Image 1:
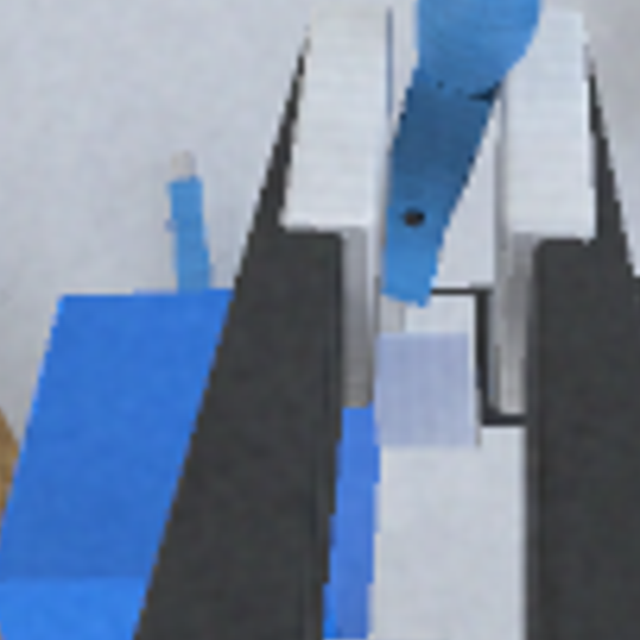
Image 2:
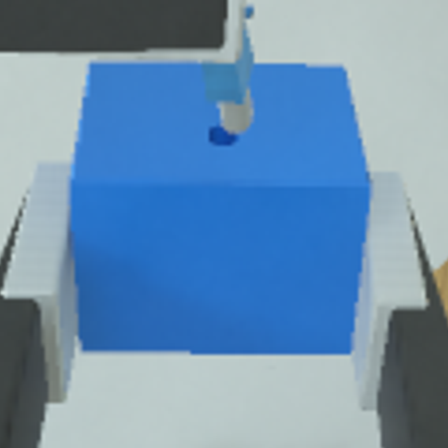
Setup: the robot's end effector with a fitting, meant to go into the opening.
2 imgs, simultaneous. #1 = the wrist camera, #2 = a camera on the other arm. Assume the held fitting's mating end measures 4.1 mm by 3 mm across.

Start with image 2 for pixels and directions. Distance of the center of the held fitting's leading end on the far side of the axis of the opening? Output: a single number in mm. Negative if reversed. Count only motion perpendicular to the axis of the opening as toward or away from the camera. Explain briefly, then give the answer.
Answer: Image 2: tip at (238, 119), opening at (223, 135)
Image 1: tip at (383, 317), opening at (232, 417)
Let g be the gap along the axis, d the offset away from image 2's camera, and s the offset to the right in image 2
s ≈ 1.6 mm
In image 2 it looks 1.7 mm out along the axis: 0.85 g + 0.53 d = 1.7
In image 1 it looks 14.4 mm across the axis (right is positive): -0.95 d + 0.31 s = 14.4
Solving: g = 11.1 mm, d = -14.6 mm
=> -14.6
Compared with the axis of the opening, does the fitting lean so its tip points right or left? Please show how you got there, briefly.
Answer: Tip at (238, 119)
10 mm back along its center line: (225, 49)
If it were straight, that would be at (241, 31)
The difference has a component of 15.5 px left
At about 10.26 px/mm, that's 15.5 / 10.26 = 1.5 mm
Its tail end leans asin(1.5 / 10) = 9° that way, so its tip points right
=> Right
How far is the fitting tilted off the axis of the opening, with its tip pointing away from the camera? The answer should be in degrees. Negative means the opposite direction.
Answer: +16
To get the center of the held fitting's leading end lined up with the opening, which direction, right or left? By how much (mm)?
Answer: Left, 1.6 mm
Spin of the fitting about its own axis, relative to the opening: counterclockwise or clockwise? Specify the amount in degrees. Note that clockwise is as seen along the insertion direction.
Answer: Hard to tell from this view: probably between 27 degrees clockwise and 6 degrees counterclockwise. A closer look or another angle would help.
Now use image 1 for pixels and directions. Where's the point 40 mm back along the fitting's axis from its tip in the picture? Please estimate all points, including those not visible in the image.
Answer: (477, 10)
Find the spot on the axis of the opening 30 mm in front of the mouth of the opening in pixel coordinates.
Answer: (176, 171)
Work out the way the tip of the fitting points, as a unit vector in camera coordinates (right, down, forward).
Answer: [-0.22, 0.65, 0.73]
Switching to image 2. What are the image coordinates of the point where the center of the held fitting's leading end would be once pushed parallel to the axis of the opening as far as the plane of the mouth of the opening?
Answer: (234, 206)
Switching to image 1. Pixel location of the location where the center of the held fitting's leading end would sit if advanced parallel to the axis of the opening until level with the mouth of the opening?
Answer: (395, 401)
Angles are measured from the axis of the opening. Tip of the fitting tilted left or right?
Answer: Left
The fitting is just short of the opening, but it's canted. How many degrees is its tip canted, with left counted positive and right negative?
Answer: +13°
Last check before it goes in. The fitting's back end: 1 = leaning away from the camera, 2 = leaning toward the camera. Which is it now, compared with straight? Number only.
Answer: 2
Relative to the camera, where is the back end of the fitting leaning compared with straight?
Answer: Toward the camera
